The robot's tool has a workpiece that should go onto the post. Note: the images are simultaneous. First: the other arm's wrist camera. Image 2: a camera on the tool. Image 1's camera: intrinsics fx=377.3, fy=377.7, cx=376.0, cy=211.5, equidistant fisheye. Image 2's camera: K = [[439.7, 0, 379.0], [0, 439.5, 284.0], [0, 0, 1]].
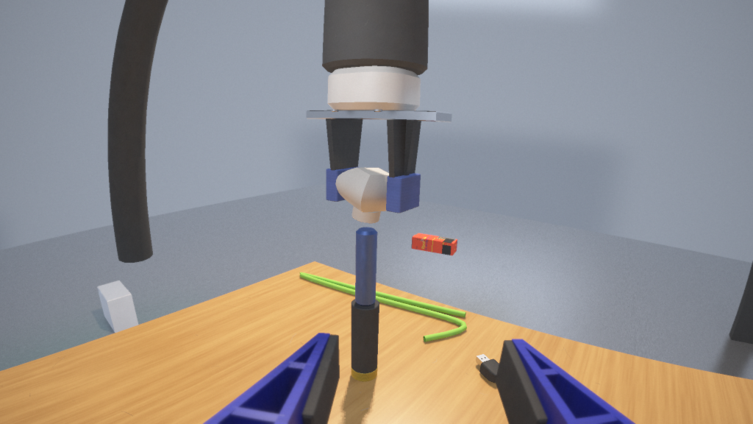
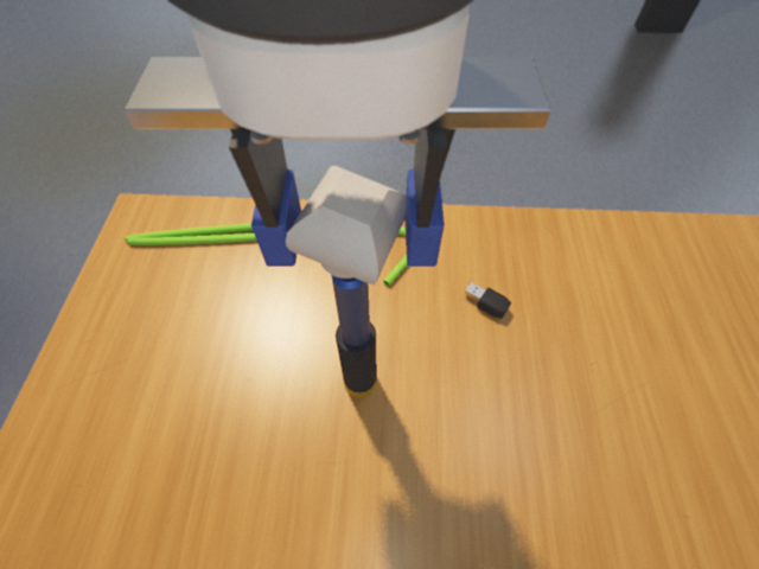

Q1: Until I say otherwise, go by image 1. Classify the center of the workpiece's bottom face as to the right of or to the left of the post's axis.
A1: Left
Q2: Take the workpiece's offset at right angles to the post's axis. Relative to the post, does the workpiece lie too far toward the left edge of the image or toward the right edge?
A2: It lies too far toward the left edge.
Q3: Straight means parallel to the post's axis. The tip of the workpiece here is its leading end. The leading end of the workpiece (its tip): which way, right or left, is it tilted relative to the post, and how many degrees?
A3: Left, 9°
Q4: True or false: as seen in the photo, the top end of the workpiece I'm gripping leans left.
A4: False
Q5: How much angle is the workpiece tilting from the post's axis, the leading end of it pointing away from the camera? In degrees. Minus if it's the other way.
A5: 6
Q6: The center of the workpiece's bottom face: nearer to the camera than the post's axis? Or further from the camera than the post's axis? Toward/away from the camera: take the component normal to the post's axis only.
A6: Further
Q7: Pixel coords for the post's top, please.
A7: (366, 229)
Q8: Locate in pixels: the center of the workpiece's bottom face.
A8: (365, 217)
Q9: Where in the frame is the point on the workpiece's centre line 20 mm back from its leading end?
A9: (370, 191)
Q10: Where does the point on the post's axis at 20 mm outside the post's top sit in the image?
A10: (367, 201)
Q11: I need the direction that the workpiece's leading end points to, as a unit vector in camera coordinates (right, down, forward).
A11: [-0.19, 0.92, 0.33]
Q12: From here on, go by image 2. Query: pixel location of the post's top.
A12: (349, 270)
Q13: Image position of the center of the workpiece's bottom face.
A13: (343, 257)
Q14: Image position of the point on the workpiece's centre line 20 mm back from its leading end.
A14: (350, 225)
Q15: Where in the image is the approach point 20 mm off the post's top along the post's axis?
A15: (346, 240)
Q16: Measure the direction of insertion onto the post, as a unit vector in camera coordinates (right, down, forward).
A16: [0.00, 0.54, 0.84]
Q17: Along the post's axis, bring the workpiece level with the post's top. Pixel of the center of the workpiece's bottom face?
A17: (344, 269)
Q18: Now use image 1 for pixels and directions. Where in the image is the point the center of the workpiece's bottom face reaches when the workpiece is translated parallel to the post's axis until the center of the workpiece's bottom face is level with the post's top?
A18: (365, 228)
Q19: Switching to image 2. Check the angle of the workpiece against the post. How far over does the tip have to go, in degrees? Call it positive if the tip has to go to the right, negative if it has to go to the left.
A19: +11°
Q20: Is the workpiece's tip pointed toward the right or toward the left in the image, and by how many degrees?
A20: Toward the left, 11°
